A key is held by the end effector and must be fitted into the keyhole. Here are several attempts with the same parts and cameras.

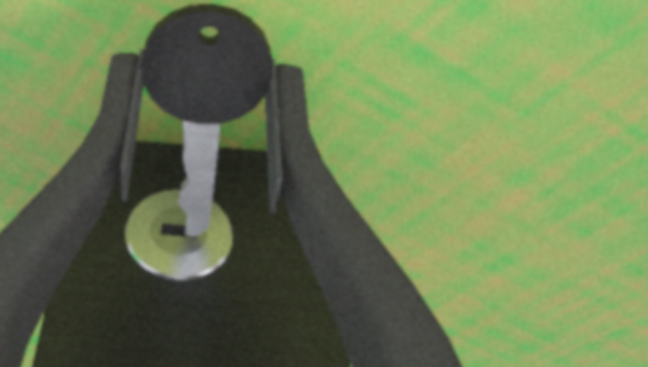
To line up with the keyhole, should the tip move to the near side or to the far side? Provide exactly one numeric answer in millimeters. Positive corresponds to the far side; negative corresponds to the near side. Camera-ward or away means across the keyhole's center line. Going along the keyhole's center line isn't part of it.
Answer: 1.8
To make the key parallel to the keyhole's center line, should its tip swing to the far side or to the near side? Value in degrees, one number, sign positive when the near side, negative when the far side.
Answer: -8
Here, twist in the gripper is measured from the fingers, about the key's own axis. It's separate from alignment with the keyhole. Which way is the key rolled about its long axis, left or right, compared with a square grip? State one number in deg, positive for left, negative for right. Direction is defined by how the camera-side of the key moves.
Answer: 0
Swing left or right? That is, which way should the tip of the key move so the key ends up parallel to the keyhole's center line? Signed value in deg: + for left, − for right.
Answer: 0
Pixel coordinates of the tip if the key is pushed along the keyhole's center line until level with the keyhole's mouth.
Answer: (190, 238)
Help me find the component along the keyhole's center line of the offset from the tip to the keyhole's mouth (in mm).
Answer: 2.4 mm

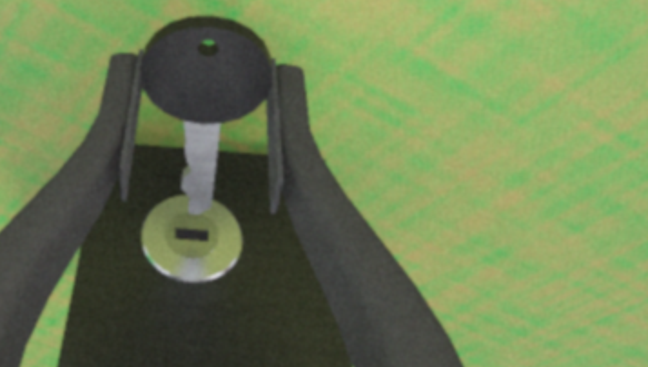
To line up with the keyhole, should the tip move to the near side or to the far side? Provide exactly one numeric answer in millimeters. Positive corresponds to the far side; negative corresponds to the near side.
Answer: 0.0
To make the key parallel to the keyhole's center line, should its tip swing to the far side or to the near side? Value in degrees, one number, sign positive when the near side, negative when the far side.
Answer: 0
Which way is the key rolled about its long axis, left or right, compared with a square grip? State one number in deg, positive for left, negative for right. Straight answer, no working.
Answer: 0
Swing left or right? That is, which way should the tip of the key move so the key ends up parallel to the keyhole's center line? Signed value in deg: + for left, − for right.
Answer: 0
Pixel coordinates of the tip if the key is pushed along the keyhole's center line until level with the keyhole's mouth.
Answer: (191, 234)
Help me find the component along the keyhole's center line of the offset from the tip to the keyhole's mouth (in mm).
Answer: 10.6 mm

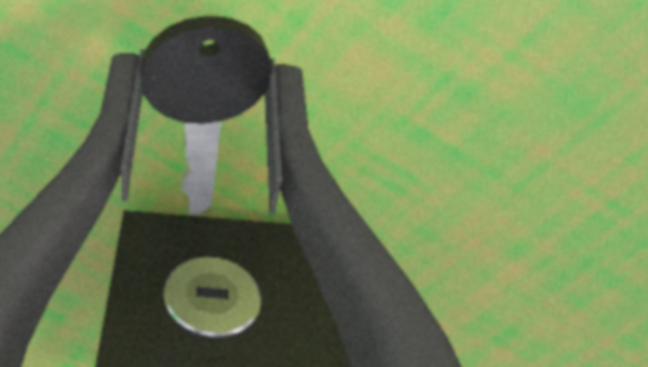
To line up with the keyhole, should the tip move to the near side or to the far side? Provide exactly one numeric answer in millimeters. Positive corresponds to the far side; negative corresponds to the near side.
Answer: 0.9
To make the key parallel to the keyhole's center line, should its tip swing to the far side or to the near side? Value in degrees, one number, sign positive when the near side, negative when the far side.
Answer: 11
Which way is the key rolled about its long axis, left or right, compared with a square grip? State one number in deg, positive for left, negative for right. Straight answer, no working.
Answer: -9
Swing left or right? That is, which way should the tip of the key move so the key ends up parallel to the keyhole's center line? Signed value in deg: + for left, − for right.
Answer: -1
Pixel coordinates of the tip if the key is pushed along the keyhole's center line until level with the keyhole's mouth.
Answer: (187, 292)
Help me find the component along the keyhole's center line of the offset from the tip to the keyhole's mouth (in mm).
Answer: 29.5 mm

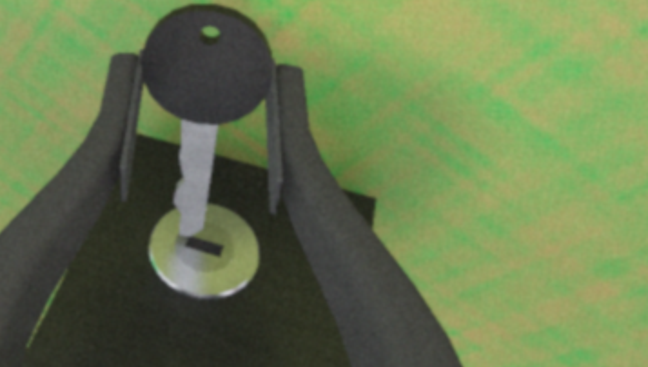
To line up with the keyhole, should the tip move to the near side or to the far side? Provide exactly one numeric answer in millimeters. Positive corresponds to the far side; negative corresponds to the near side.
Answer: -2.2
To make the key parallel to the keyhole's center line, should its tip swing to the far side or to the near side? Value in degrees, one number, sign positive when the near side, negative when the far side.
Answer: -9
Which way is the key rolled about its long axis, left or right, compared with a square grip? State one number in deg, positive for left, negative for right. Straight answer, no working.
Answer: 5
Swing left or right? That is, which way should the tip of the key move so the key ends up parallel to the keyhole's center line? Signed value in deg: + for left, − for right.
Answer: -1
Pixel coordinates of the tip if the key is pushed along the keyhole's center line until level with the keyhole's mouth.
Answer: (184, 235)
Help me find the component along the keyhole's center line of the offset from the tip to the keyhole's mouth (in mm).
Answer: 1.6 mm
